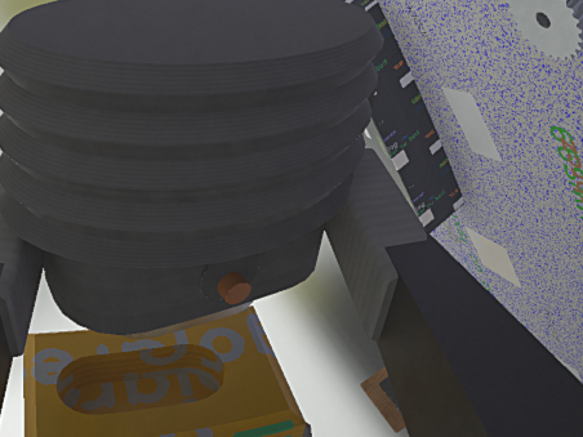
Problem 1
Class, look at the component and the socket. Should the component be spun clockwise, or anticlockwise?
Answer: clockwise
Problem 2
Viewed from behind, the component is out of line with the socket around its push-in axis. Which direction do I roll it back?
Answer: Clockwise
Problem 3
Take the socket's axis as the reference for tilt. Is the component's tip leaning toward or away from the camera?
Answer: It's leaning toward the camera.
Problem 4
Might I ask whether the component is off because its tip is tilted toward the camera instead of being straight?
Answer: Yes
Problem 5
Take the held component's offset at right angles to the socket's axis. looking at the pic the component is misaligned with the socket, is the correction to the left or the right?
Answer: to the left
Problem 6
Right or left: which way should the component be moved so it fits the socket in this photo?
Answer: left
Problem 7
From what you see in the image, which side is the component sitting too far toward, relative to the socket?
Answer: The right
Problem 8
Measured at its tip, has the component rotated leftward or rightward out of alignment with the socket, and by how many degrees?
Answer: Leftward, 4°
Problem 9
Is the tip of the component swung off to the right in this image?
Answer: No.
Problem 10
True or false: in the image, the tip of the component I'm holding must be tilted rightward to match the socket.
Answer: True
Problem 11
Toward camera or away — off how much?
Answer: 8 mm away from the camera.
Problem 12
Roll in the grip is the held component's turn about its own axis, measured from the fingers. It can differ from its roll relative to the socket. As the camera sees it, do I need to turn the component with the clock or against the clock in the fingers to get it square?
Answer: with
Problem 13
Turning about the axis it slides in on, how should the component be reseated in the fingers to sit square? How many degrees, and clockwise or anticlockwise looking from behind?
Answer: 23 degrees clockwise
